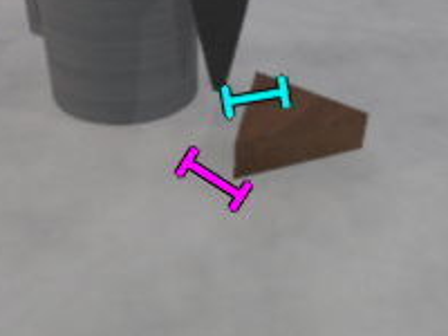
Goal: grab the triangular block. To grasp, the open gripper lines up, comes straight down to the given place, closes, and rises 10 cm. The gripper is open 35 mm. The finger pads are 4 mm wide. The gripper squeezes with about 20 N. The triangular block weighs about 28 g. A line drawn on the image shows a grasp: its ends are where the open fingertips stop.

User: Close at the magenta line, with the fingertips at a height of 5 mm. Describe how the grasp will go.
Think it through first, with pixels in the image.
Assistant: Open fingertips: (186, 161) and (240, 196)
Way in: clear.
Between the pads: nothing. They close 8 mm to the side of it.
Answer: The fingers miss it, and close on air.
